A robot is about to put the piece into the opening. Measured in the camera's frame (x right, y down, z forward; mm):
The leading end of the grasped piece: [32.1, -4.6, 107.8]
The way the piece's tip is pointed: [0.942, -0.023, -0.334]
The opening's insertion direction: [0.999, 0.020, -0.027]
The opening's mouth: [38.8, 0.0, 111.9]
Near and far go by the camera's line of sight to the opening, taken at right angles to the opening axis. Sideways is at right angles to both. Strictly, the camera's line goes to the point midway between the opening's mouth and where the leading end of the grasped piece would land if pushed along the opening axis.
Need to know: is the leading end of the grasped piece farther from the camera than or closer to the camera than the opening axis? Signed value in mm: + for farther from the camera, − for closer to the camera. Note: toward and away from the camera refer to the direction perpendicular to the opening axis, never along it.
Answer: -4.2
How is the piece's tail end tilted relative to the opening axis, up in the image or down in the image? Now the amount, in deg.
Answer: Down, 3°
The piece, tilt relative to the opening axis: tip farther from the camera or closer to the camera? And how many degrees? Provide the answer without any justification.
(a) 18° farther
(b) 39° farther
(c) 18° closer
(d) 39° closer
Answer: c
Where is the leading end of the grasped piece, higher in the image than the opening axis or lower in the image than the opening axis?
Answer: Higher
